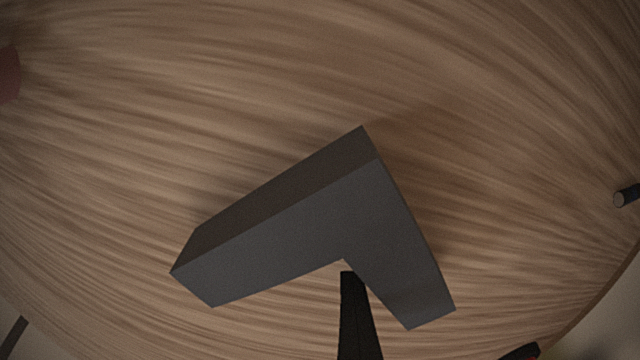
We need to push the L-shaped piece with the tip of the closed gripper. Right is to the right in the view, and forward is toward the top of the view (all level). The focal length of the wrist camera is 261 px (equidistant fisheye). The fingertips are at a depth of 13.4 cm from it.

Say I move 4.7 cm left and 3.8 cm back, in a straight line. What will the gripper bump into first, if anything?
Nothing

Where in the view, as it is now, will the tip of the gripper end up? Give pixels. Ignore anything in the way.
(272, 310)

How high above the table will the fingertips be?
0.8 cm
